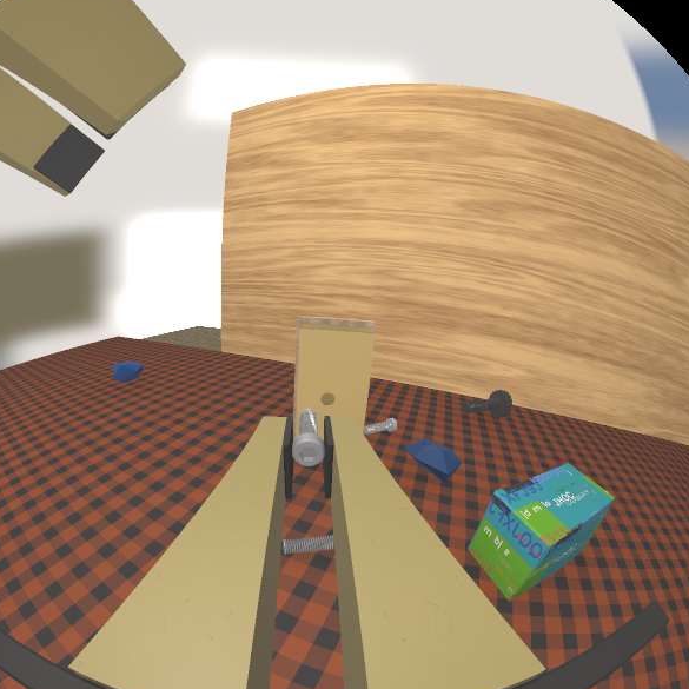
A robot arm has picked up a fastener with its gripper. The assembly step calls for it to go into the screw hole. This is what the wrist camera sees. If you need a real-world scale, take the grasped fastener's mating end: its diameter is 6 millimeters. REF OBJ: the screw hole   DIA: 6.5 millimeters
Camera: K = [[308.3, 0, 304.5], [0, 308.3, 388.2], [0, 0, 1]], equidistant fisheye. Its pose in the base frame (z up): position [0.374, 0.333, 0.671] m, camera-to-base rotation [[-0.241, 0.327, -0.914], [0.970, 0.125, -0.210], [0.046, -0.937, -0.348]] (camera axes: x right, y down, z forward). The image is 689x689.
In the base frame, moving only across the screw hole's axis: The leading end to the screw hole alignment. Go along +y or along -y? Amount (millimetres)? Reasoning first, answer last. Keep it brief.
Move right ≈ 7.5 mm, along [-0.18, 0.98, 0.02]
Move to the far side ≈ 9.6 mm, along [0.00, 0.01, -1.00]
y: 7.5 × 0.98 + 9.6 × 0.01 = 7.4 mm
Answer: 7.4 mm +y
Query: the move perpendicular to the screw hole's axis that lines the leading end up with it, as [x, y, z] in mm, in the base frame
[-1.4, 7.5, -9.4]
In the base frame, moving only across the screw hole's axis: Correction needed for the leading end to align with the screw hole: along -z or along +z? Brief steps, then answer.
Move right ≈ 7.5 mm, along [-0.18, 0.98, 0.02]
Move to the far side ≈ 9.6 mm, along [0.00, 0.01, -1.00]
z: 7.5 × 0.02 + 9.6 × -1.0 = -9.4 mm
Answer: -z
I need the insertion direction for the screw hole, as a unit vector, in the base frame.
[-0.98, -0.18, 0.00]
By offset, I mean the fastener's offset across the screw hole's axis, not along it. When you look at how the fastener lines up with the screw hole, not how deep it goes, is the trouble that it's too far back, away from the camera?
No
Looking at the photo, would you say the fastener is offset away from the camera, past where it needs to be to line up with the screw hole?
No
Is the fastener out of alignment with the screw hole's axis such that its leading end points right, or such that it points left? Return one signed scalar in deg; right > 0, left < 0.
-3
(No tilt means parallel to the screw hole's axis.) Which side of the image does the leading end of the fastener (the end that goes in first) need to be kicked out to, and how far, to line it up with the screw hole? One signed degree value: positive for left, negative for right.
-3°
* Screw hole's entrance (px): [327, 399]
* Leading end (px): [308, 416]
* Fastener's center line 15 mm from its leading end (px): [308, 437]
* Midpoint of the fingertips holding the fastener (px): [308, 441]
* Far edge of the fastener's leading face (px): [308, 423]
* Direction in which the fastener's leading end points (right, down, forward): [0.01, -0.35, 0.94]
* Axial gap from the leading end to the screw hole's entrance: 39.8 mm
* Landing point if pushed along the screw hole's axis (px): [313, 380]
